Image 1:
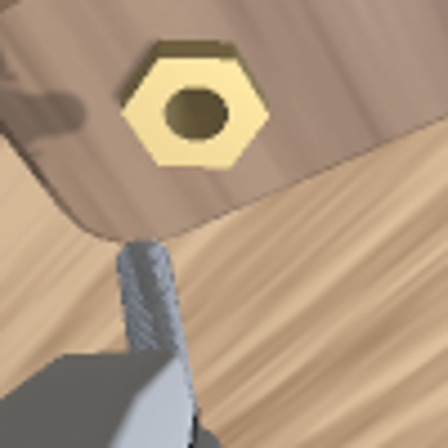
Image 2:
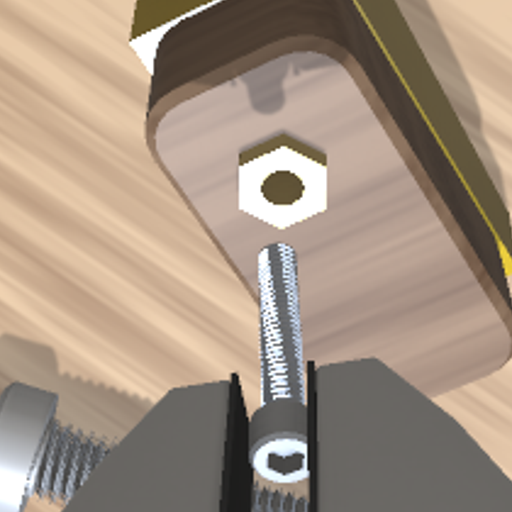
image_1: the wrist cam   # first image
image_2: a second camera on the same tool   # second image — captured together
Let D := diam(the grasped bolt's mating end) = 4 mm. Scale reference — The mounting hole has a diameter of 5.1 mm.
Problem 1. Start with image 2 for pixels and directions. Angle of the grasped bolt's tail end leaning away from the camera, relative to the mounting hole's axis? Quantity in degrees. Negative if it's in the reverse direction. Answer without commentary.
3
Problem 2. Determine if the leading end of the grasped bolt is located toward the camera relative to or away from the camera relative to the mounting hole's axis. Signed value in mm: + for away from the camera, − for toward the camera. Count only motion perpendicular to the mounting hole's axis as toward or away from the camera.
-4.8
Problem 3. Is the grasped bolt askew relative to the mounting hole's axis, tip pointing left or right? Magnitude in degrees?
Left, 1°
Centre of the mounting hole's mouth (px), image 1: [196, 114]
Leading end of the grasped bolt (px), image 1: [143, 259]
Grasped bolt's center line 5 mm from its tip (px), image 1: [150, 303]
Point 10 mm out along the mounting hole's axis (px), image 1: [204, 190]
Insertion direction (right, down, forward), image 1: [-0.17, -0.73, 0.66]
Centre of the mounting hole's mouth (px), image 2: [282, 188]
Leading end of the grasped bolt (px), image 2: [277, 256]
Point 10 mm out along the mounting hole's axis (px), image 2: [284, 247]
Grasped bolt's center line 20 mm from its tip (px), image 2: [284, 422]
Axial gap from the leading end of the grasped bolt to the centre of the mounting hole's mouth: 17.0 mm
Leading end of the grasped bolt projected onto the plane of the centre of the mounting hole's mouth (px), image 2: [275, 154]
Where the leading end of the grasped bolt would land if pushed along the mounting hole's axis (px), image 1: [134, 123]
